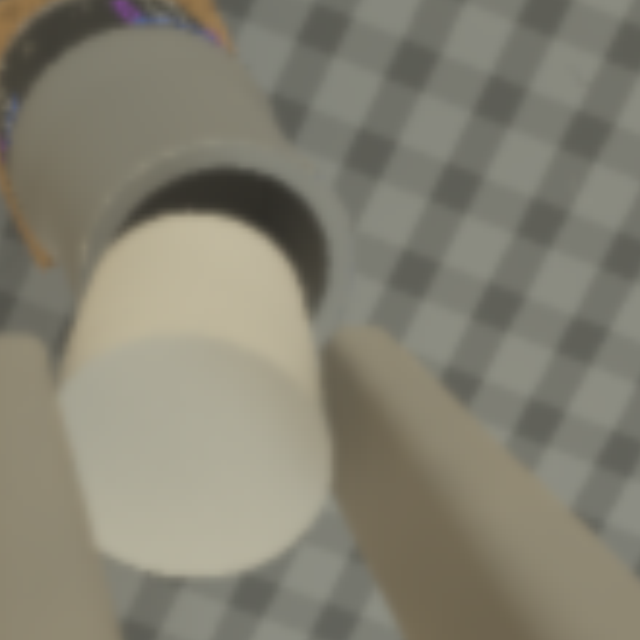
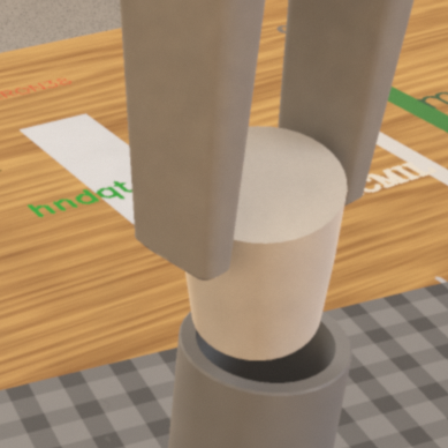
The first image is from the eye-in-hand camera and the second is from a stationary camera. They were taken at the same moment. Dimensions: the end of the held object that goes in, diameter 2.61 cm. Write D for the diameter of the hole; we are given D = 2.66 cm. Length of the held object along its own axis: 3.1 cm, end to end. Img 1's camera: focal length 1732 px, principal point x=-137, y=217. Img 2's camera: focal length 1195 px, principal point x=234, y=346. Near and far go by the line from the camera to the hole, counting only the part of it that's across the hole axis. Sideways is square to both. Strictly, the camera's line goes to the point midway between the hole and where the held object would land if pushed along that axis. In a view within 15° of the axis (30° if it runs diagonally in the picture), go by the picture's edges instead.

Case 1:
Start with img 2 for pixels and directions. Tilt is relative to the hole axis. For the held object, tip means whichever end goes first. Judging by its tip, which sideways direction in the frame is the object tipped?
Right

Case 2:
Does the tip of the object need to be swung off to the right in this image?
No.

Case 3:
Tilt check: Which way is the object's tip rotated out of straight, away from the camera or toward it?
The tip is rotated 15° away from the camera.

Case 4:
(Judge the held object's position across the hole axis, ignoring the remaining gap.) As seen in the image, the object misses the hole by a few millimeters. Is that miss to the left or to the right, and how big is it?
To the left, 2.5 mm

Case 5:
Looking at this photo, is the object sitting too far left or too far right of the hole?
It's sitting too far left.

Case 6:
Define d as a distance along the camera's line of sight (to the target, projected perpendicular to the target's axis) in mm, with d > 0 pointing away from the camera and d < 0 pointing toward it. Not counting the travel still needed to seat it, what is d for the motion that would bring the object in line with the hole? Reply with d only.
4.1

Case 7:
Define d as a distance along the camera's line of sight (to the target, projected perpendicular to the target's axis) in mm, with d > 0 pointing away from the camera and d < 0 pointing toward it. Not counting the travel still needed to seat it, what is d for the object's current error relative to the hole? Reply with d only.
-4.1
